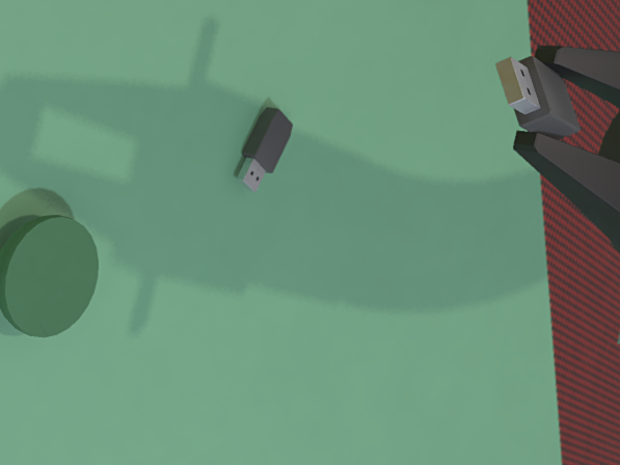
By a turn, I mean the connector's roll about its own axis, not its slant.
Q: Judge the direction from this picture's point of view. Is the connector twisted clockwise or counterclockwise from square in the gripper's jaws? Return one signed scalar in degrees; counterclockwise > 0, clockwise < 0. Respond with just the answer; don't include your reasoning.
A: +31

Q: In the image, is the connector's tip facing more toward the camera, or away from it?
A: toward
